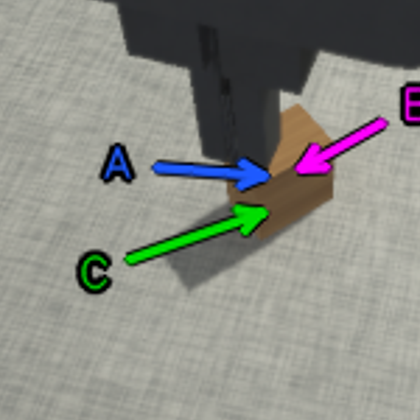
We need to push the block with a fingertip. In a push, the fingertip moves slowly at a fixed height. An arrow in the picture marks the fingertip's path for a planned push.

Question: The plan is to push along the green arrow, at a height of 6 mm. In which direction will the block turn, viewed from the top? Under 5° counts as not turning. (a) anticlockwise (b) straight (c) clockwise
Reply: a
